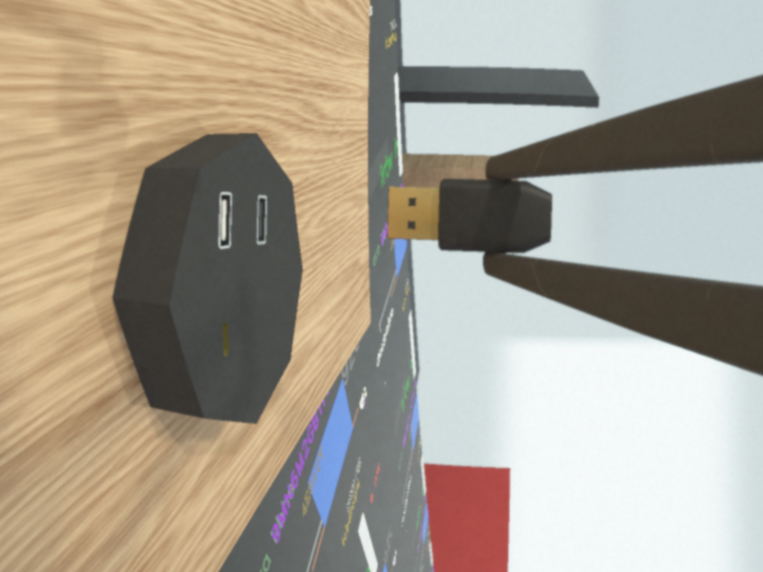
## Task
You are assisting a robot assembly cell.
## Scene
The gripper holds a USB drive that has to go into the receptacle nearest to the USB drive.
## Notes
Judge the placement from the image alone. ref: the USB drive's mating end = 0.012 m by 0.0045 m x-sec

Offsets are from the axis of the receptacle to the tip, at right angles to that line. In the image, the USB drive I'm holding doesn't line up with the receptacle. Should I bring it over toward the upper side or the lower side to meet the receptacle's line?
lower
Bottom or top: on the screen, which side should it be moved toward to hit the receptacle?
bottom
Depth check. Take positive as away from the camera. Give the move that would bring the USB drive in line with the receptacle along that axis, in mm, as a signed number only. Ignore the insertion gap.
-4.7
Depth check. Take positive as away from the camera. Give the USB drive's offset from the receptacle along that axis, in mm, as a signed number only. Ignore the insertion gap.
+4.7
